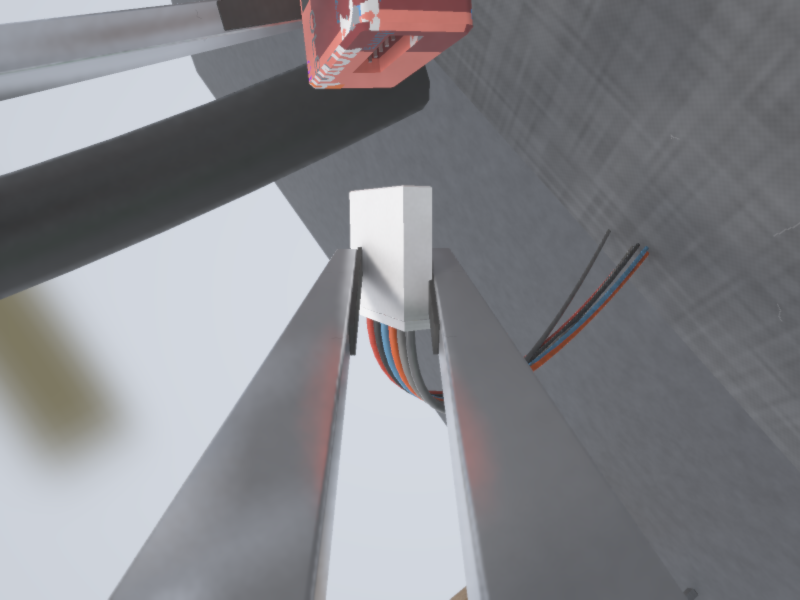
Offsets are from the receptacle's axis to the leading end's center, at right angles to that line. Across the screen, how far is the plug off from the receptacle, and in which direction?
2.1 mm to the left
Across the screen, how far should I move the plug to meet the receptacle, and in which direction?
2.1 mm to the right
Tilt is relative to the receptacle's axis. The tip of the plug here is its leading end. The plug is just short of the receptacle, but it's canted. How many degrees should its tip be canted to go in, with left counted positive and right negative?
+5°
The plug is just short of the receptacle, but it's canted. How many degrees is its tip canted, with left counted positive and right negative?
-5°
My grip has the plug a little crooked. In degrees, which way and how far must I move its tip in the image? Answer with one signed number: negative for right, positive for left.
5°
